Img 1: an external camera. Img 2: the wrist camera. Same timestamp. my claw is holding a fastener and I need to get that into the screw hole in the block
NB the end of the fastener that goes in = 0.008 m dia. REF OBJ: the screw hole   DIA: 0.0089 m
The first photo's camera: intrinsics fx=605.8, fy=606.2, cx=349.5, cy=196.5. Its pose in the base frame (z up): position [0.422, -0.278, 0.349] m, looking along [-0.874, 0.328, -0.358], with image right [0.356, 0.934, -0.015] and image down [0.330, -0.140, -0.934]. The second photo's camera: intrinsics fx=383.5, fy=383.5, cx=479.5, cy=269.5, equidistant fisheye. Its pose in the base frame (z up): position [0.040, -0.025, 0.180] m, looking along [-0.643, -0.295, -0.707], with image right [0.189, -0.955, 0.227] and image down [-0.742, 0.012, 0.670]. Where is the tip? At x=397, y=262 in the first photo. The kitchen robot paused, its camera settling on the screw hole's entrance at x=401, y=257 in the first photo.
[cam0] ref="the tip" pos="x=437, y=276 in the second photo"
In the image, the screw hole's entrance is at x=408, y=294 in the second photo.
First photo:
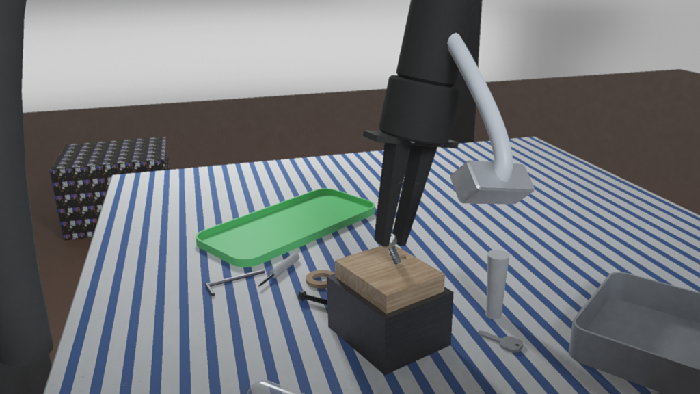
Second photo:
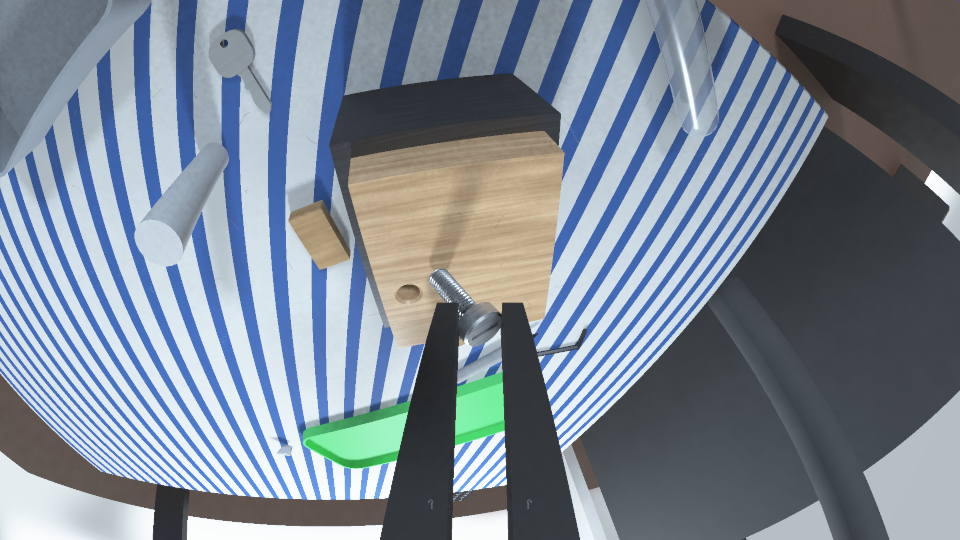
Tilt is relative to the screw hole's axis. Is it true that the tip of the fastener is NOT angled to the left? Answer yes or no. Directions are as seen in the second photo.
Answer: no

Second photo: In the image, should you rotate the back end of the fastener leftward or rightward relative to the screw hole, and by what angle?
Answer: Leftward, 21.7°

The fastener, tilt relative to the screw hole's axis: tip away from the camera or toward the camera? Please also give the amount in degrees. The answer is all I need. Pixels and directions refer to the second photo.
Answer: Toward, 2.0°

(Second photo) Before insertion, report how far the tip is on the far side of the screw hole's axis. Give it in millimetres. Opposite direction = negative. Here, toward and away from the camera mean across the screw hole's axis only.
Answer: -8.6

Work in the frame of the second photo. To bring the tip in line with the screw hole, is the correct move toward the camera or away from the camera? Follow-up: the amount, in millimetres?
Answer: Away, 8.6 mm

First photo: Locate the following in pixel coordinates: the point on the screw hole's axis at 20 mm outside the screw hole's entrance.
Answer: x=402, y=238

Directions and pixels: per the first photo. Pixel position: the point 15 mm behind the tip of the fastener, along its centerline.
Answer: x=392, y=250

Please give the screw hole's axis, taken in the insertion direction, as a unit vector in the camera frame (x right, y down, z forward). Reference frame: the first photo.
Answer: [0.01, 0.93, 0.36]

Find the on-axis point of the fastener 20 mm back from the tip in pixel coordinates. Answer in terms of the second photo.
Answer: x=467, y=311

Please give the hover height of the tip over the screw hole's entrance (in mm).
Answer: 1.5 mm

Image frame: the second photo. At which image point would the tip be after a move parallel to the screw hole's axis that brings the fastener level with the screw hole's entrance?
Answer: x=437, y=273

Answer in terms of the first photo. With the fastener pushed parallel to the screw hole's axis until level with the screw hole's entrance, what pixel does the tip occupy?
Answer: x=397, y=263

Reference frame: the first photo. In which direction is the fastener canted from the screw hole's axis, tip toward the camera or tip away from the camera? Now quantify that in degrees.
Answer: Away, 12.2°

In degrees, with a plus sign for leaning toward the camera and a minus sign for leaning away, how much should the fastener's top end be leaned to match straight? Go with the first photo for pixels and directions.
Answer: -12.2°

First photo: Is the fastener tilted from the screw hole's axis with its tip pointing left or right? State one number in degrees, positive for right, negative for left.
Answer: 18.2

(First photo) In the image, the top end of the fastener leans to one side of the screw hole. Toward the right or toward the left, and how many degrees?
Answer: Toward the left, 18.2°
